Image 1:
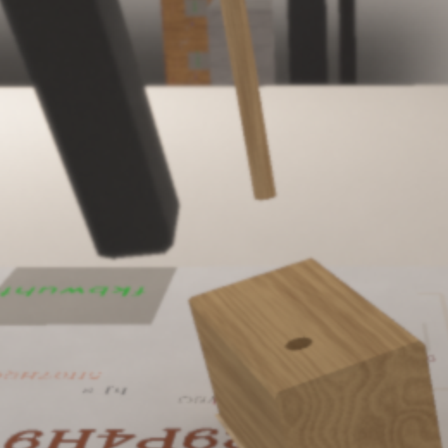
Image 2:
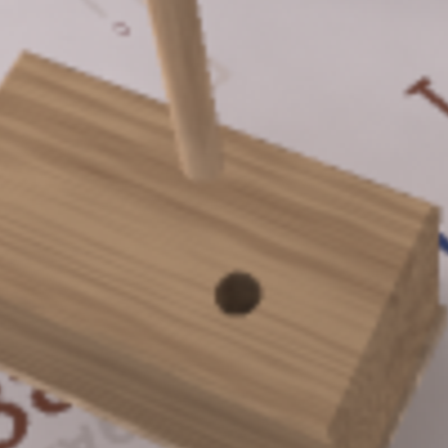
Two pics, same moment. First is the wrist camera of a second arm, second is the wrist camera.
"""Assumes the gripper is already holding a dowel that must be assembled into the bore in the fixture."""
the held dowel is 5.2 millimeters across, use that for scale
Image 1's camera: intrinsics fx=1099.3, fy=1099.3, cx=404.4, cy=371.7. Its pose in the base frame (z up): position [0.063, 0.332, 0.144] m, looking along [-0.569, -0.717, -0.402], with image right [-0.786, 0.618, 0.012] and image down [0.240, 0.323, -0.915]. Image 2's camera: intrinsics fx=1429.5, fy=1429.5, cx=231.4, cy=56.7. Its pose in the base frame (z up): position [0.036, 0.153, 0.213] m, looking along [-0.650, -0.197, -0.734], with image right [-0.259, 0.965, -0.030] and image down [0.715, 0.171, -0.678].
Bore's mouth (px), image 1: (298, 343)
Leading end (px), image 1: (265, 196)
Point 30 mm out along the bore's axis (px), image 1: (273, 230)
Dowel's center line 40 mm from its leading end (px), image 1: (235, 16)
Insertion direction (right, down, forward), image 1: [0.15, 0.87, 0.47]
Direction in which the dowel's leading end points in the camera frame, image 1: [0.10, 0.88, 0.46]
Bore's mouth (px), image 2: (238, 293)
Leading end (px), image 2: (202, 163)
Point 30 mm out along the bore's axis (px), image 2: (211, 195)
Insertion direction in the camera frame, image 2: [0.11, 0.55, 0.83]
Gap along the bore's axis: 38.4 mm
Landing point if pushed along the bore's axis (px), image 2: (238, 294)
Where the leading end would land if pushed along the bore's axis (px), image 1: (298, 344)

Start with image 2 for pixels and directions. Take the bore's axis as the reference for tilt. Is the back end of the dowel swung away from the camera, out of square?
Yes

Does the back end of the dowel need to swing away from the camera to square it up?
No

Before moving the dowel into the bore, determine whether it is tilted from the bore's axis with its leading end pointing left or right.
Left

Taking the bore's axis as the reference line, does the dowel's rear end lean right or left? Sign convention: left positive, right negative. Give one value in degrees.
-2.3

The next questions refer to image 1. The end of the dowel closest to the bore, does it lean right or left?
It leans left.

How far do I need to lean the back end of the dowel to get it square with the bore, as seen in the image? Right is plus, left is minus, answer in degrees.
-3.1°
